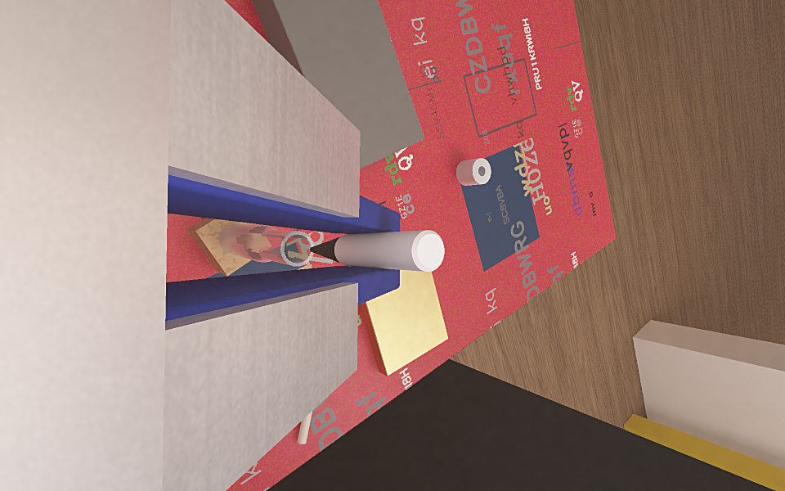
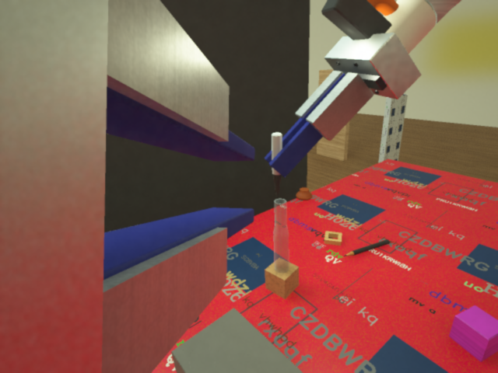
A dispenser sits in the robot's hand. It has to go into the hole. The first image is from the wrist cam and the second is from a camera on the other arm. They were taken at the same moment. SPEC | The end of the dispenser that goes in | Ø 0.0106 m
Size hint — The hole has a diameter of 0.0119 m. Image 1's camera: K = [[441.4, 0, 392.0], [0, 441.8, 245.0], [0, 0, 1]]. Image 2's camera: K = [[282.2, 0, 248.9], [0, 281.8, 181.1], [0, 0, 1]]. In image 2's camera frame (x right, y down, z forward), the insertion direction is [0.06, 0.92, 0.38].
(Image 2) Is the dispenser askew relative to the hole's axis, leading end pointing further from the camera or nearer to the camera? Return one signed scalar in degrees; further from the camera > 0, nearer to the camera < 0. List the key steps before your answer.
If it were straight, the dispenser would be seen about 64° from end-on
It's seen about 61° from end-on
Its rear end leans 64 - 61 = 3° nearer to the camera, so its leading end points further from the camera
Final answer: 3

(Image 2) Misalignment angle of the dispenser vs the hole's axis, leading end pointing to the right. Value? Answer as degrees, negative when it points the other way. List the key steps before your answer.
Leading end at x=277, y=196
50 mm back along its center line: x=276, y=157
If it were straight, that would be at x=276, y=156
The difference has a component of 0.6 px to the right
At about 0.9 px/mm, that's 0.6 / 0.9 = 0.7 mm
Its rear end leans asin(0.7 / 50) = 1° that way, so its leading end points to the left
Final answer: -1

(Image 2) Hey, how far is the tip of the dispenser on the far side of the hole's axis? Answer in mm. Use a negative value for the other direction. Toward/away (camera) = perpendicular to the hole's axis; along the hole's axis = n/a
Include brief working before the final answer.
Image 2: leading end at x=277, y=196, hole at x=280, y=201
Image 1: leading end at x=312, y=249, hole at x=297, y=248
Let g be the gap along the axis, d the offset away from image 2's camera, and s the offset to the right in image 2
s ≈ -3.3 mm
In image 2 it looks 5.6 mm out along the axis: 0.89 g + 0.45 d = 5.6
In image 1 it looks -0.7 mm across the axis (down is positive): 0.99 d - 0.17 s = -0.7
Solving: g = 6.9 mm, d = -1.3 mm
Final answer: -1.3

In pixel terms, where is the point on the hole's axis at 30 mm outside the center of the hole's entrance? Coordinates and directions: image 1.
x=329, y=253

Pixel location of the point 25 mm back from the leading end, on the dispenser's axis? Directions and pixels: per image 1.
x=340, y=249

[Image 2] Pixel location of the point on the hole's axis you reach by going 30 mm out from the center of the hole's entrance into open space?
x=279, y=178

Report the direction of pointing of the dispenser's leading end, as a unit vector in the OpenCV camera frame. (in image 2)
[0.05, 0.90, 0.43]

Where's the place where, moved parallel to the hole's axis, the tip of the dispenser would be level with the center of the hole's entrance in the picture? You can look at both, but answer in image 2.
x=277, y=201

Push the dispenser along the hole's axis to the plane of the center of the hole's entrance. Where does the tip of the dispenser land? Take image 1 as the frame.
x=305, y=248

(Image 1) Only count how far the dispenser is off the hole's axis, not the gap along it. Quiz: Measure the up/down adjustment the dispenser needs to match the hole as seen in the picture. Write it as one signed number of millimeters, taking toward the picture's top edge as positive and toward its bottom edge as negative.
-0.7 mm

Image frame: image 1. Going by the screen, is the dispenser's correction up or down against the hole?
The correction is down on the screen.
